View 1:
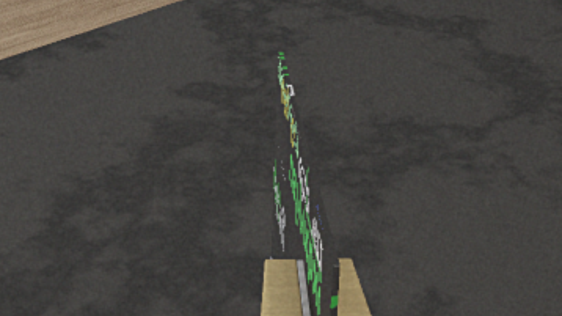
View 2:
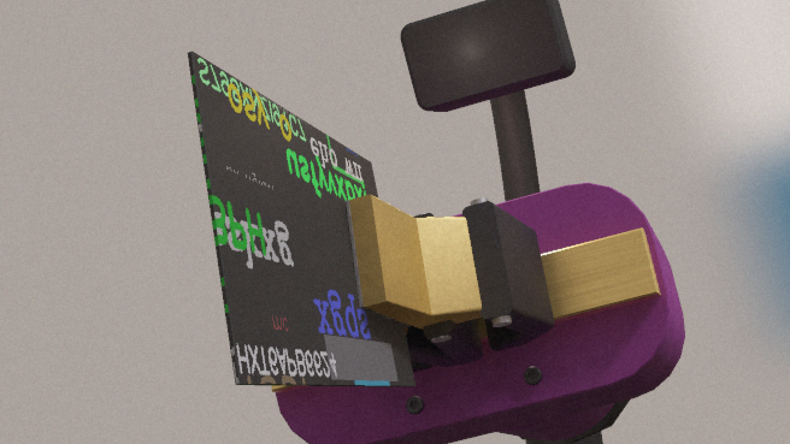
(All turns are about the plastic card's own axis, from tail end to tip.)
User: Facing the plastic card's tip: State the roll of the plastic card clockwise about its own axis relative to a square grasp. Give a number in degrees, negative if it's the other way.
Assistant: -1
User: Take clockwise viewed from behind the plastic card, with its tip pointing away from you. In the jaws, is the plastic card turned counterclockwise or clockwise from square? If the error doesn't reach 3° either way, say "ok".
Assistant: ok
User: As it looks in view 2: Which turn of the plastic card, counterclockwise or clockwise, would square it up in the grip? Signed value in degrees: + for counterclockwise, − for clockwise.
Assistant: -1
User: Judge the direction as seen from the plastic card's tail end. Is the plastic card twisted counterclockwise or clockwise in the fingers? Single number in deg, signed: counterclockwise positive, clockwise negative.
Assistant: -1
